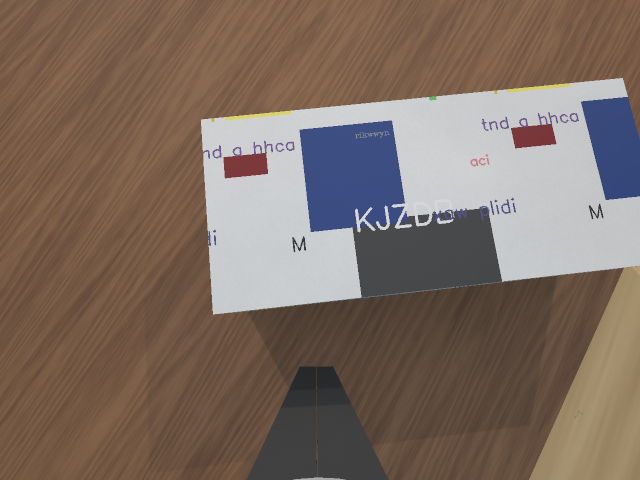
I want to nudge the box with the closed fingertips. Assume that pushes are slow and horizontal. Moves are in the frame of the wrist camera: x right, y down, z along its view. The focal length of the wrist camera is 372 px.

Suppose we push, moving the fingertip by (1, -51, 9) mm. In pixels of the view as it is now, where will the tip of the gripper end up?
(318, 242)

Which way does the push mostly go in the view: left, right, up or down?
up

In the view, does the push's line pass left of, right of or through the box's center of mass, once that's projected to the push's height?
Left of it

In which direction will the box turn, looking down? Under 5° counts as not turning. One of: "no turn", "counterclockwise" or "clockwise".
clockwise

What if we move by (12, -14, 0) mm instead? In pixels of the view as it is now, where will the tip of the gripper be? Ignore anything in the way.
(347, 337)

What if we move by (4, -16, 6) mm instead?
(327, 328)
